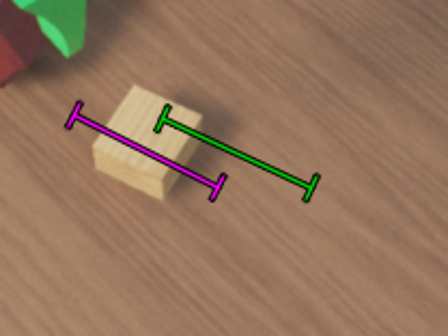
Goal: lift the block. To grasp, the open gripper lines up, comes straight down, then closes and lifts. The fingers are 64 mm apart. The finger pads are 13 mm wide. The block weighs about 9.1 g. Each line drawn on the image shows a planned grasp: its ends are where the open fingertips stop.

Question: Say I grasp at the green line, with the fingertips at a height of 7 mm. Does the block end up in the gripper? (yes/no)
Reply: no
